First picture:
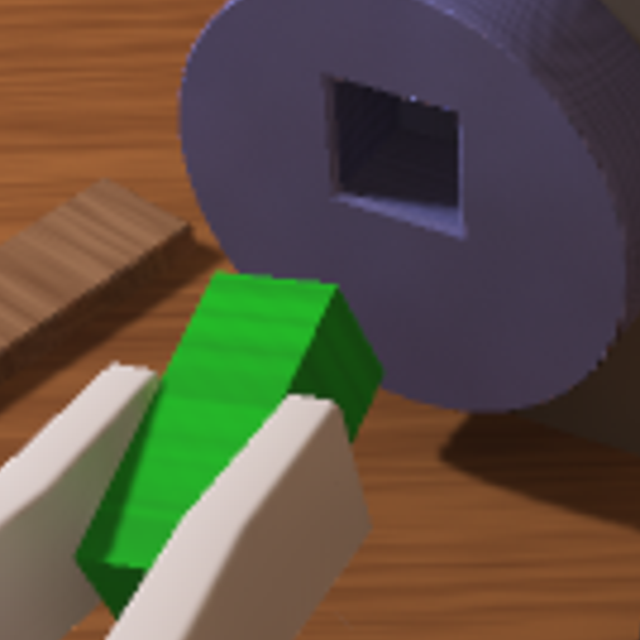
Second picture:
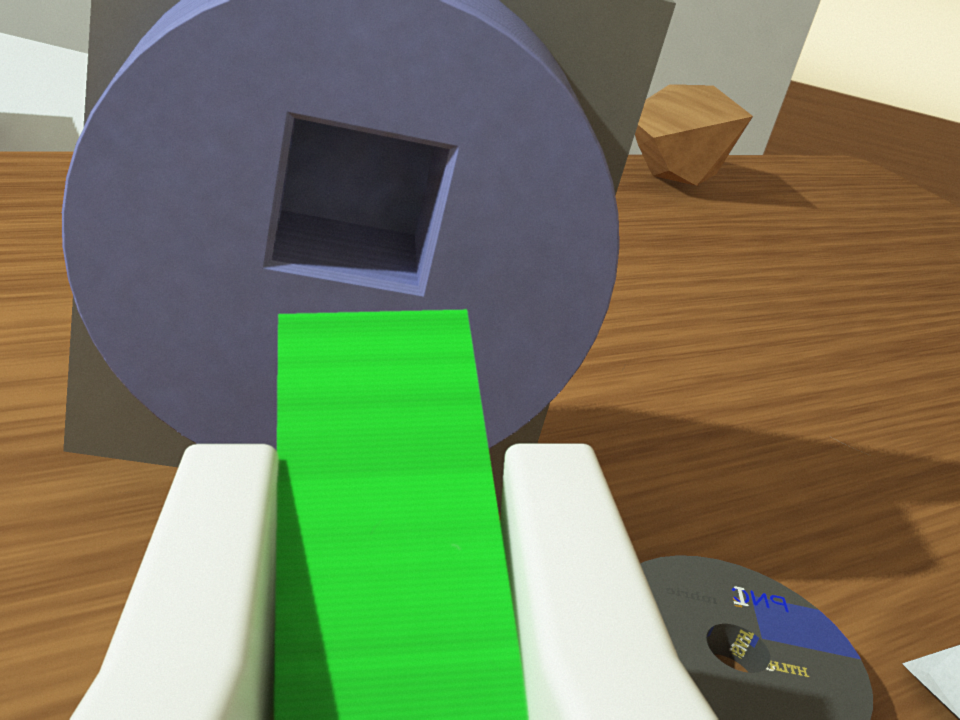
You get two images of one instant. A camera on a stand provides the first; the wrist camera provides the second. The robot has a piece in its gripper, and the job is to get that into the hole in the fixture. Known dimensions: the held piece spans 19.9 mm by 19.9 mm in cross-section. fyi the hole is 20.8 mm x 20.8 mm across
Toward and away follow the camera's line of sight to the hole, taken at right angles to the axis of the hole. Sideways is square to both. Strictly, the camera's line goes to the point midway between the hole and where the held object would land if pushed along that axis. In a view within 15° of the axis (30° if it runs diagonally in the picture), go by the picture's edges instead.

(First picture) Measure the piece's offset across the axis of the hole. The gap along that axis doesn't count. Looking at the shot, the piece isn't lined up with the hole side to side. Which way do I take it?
Left
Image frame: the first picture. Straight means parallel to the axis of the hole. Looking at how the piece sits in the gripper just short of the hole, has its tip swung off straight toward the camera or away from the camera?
Its tip has swung 10° toward the camera.
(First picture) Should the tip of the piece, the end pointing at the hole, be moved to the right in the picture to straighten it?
Yes
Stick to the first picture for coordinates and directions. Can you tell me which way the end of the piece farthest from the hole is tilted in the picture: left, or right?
Right
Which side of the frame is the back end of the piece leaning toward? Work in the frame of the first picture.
Right
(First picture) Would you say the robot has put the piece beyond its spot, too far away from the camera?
Yes
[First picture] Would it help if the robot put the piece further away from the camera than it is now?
No
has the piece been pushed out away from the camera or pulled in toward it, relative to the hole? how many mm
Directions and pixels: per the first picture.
pushed out away from the camera, 2.9 mm
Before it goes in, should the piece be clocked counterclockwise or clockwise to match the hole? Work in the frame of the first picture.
clockwise
